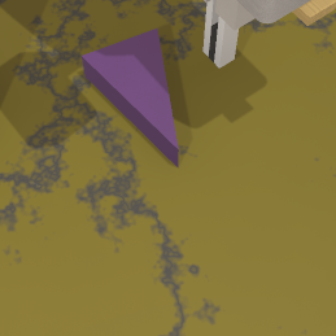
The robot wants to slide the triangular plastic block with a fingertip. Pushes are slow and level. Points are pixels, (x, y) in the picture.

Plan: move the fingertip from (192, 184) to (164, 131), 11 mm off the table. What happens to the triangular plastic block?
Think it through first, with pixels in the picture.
In the picture, it goes mostly up.
The center of mass is at (138, 85).
The push's line passes through the center of mass.
Pushing up, through the center of mass, slides it with almost no turn.
Answer: It slides along with almost no turn.
